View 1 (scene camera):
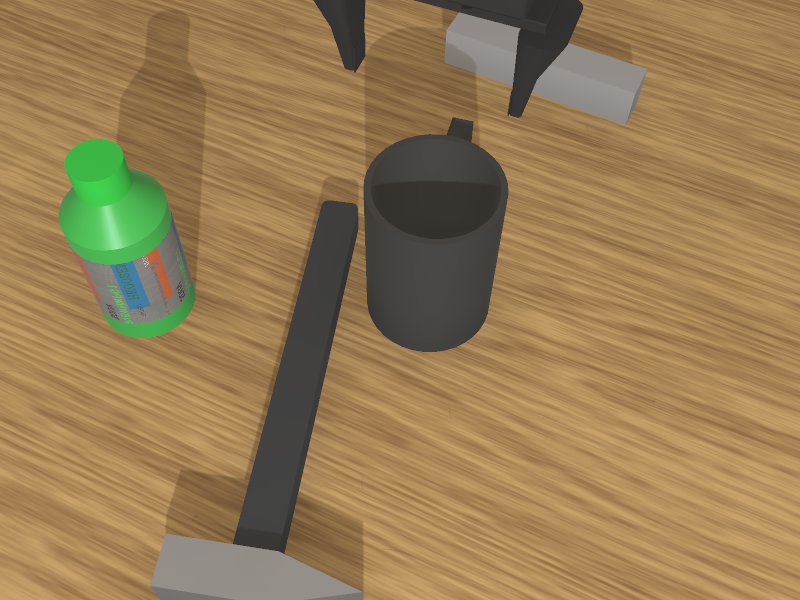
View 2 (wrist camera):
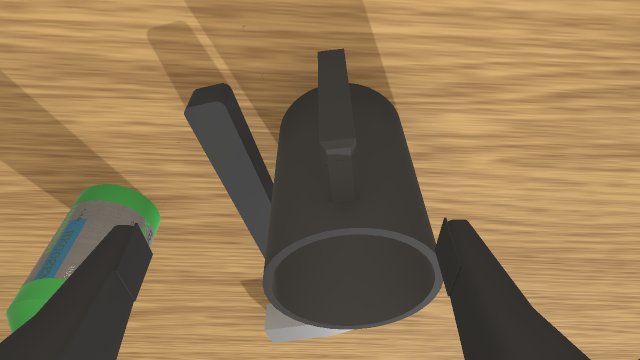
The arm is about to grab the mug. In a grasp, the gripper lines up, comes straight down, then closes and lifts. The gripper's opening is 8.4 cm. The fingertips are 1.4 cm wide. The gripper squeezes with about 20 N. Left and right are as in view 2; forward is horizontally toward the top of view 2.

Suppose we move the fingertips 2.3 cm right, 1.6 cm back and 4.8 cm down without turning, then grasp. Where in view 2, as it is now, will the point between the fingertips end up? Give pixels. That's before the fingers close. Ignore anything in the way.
[355, 168]

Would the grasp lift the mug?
No.

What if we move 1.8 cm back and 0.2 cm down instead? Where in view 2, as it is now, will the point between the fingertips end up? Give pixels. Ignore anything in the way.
[295, 269]

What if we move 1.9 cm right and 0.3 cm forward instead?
[359, 229]

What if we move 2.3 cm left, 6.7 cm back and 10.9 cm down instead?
[267, 167]
